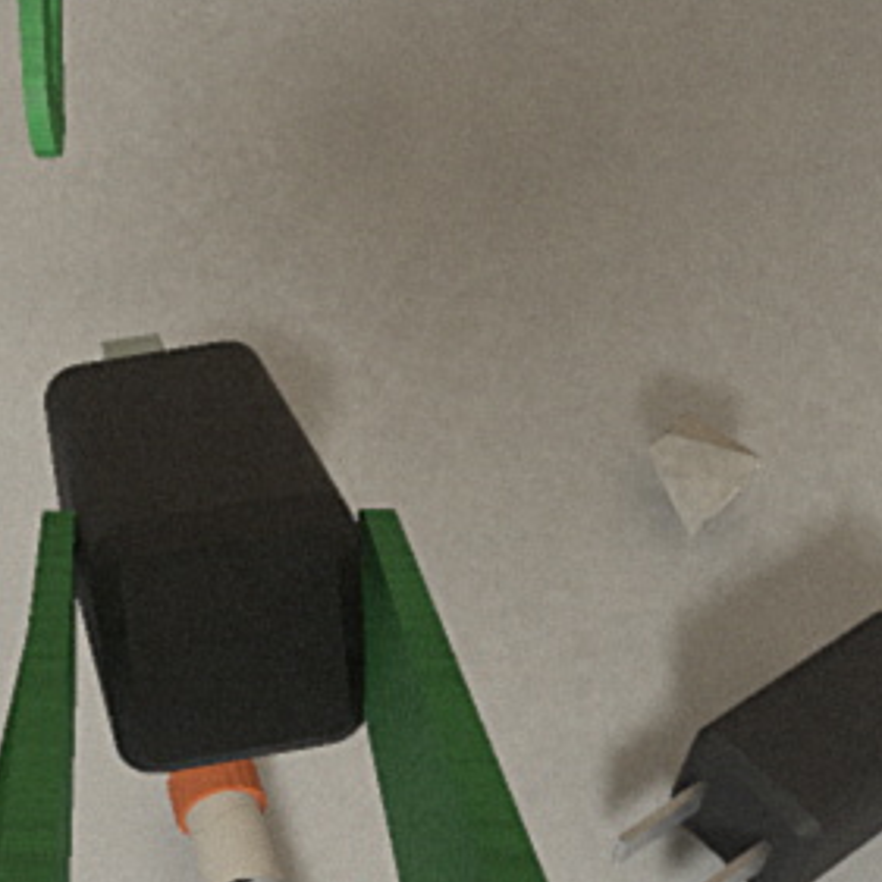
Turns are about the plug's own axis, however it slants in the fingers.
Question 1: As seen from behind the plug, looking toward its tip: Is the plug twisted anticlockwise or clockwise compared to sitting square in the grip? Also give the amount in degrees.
7 deg anticlockwise
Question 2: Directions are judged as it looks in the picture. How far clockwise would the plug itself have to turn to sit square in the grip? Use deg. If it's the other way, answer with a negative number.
7
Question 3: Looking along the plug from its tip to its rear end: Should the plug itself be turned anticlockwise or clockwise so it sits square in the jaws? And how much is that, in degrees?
7 deg anticlockwise
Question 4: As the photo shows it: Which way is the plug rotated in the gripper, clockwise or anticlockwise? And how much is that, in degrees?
7 deg anticlockwise
